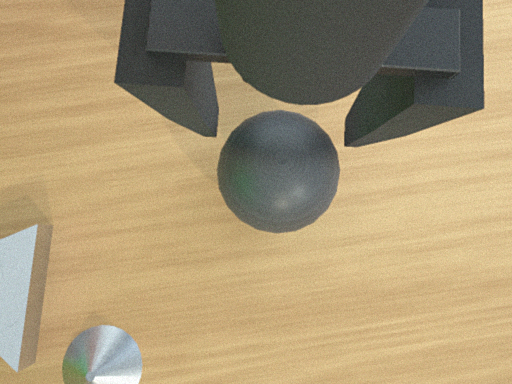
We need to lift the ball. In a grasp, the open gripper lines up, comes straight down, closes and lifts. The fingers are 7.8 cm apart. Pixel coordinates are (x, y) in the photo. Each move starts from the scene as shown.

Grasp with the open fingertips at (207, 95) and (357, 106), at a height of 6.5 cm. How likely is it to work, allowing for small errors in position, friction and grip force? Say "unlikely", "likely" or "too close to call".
unlikely

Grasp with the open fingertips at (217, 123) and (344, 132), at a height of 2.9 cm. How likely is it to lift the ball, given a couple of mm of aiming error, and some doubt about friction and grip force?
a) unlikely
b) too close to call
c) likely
b
